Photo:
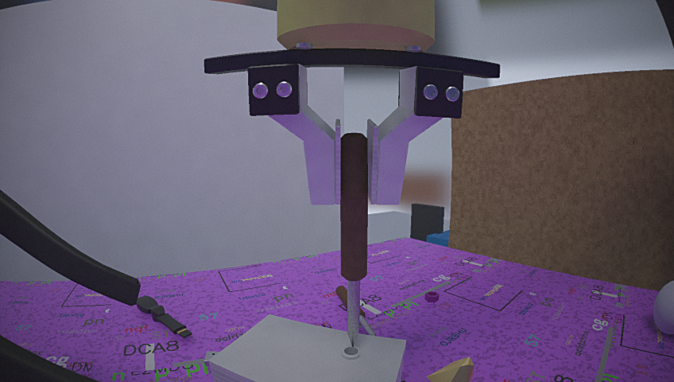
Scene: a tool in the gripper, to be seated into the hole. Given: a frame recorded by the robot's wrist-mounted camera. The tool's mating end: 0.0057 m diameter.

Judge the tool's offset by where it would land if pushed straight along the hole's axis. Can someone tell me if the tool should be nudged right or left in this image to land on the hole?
It should be nudged left.

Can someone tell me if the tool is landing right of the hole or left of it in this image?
It's landing right of it.

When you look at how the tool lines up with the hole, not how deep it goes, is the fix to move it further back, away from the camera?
No

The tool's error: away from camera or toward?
Away from the camera.
